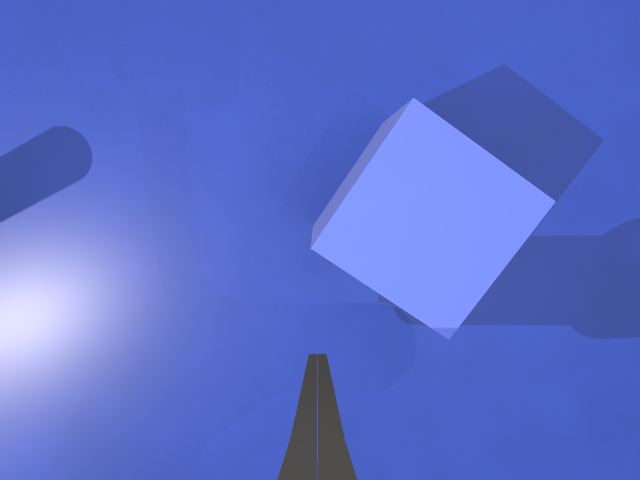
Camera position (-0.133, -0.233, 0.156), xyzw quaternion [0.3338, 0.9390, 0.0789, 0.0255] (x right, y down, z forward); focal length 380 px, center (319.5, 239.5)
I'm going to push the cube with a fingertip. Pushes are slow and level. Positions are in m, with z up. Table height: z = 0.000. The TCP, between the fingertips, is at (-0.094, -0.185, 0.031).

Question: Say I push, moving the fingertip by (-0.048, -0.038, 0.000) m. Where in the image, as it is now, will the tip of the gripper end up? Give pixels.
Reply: (357, 183)

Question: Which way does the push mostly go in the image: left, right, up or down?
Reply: up

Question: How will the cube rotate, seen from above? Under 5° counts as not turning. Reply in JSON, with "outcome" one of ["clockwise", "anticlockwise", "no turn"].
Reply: {"outcome": "clockwise"}

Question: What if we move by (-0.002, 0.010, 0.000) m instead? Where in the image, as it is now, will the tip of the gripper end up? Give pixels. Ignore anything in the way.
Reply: (339, 375)
